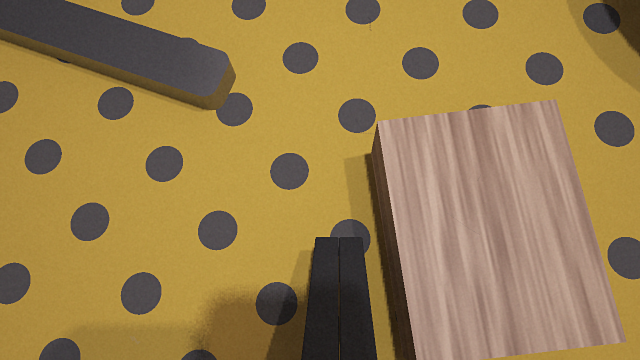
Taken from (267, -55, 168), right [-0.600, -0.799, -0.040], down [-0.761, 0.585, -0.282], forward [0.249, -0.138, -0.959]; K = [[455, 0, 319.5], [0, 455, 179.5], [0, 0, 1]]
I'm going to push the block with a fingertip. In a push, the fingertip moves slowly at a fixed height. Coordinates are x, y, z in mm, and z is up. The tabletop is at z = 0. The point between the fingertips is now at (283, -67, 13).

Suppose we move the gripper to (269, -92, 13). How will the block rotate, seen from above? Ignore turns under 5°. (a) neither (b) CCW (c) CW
a

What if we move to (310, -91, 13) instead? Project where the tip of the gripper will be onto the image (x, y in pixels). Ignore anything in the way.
(348, 152)

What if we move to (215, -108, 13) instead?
(573, 346)
